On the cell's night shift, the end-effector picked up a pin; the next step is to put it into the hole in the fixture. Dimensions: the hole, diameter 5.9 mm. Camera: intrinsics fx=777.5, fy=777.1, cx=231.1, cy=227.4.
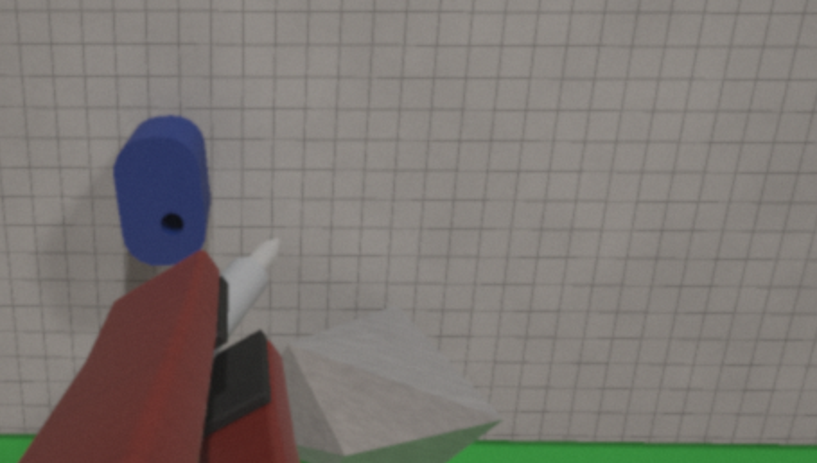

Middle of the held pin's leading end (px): (277, 239)
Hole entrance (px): (172, 224)
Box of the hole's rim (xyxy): [160, 212, 183, 235]
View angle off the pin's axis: 28 deg
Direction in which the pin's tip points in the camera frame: [0.35, -0.35, 0.87]
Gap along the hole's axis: 0 mm
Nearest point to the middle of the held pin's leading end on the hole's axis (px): (172, 224)
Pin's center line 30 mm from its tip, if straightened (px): (282, 287)
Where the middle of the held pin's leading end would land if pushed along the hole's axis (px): (277, 239)

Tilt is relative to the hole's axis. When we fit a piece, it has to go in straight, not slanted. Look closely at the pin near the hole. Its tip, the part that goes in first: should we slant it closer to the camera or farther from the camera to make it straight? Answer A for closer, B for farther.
B

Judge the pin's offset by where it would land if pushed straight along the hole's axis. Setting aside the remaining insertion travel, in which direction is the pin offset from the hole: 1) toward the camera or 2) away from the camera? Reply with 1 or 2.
2

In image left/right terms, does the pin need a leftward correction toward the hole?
Yes

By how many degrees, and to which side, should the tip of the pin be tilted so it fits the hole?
19° to the left

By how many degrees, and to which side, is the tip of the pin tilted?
19° to the right
